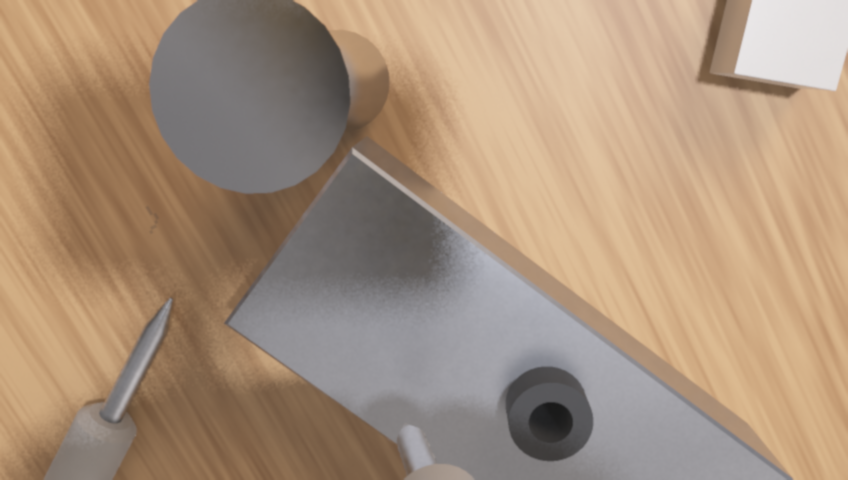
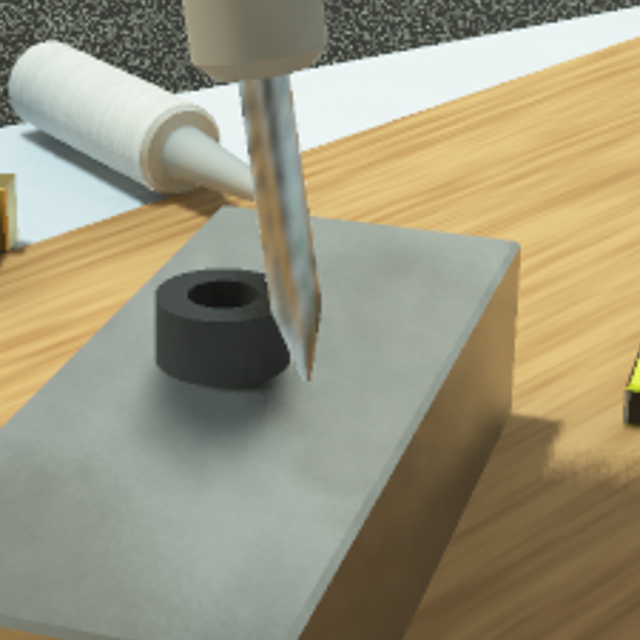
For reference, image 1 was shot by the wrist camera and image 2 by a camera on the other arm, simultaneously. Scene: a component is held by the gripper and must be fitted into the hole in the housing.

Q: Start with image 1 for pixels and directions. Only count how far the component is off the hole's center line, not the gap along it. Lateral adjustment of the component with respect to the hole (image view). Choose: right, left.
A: Right
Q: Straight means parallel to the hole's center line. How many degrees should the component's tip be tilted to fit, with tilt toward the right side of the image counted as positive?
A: 11.5°
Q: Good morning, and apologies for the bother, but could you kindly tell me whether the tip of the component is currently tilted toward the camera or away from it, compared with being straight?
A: Away
